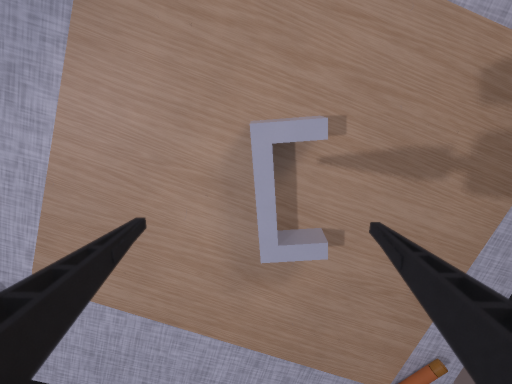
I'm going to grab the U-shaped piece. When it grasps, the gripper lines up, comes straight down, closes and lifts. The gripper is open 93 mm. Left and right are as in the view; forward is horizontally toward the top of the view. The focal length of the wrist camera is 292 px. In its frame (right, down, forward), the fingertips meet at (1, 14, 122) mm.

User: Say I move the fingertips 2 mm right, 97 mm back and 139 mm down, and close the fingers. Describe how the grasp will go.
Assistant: The fingers miss it, and close on air.

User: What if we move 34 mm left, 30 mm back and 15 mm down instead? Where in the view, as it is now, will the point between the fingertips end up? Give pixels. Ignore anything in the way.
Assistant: (189, 267)

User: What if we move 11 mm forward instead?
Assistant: (257, 199)

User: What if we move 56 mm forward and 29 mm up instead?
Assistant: (257, 75)

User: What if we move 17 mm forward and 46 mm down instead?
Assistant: (258, 161)
